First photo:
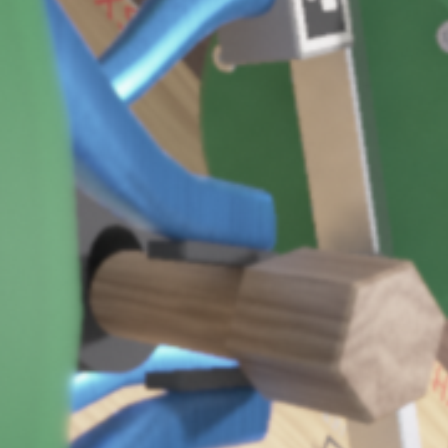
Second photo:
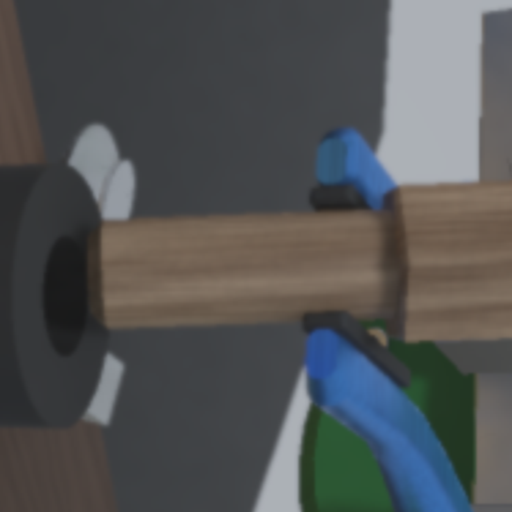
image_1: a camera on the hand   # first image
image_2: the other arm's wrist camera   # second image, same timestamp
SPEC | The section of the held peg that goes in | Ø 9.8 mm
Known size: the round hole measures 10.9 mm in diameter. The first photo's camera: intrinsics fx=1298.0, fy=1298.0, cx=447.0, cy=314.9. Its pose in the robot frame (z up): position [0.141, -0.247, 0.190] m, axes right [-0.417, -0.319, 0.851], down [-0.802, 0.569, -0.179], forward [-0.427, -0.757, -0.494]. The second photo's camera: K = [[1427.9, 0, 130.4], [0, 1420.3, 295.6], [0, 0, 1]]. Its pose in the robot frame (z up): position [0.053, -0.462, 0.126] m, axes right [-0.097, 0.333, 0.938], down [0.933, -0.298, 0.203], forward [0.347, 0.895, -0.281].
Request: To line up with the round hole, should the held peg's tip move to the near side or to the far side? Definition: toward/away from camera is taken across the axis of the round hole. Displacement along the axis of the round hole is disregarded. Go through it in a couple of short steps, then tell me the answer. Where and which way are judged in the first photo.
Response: The first photo: tip at (120, 292), round hole at (117, 271)
The second photo: tip at (90, 274), round hole at (66, 296)
Let g be the gap along the axis, d the offset away from the first photo's camera, and s the offset downward in the first photo
s ≈ 2.4 mm
In the first photo it looks 0.2 mm out along the axis: 0.78 g + 0.62 d - 0.01 s = 0.2
In the second photo it looks 2.2 mm out along the axis: 0.93 g - 0.36 d + 0.1 s = 2.2
Solving: g = 1.5 mm, d = -1.5 mm
So: far side
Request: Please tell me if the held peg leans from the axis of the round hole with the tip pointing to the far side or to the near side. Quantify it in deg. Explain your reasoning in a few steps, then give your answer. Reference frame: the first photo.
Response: If it were straight, the held peg would be seen about 52° from end-on
It's seen about 36° from end-on
Its back end leans 52 - 36 = 16° to the near side, so its tip points to the far side
So: far side, 16°
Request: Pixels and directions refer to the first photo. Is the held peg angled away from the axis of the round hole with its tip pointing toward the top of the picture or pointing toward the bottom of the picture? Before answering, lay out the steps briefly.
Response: Tip at (120, 292)
30 mm back along its center line: (303, 326)
If it were straight, that would be at (353, 291)
The difference has a component of 33.1 px toward the bottom of the picture
At about 9.87 px/mm, that's 33.1 / 9.87 = 3.4 mm
Its back end leans asin(3.4 / 30) = 7° that way, so its tip points toward the top of the picture
So: up
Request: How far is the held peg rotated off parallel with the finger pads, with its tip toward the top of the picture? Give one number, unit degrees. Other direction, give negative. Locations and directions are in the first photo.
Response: 6
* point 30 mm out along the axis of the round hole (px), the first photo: (347, 268)
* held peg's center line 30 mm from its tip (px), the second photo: (427, 262)
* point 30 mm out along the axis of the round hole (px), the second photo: (407, 296)
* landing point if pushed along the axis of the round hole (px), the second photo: (74, 274)
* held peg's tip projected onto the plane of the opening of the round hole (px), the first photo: (109, 293)
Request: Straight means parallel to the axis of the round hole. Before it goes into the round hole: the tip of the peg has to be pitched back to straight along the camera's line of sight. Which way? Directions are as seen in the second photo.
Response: Away from the lens
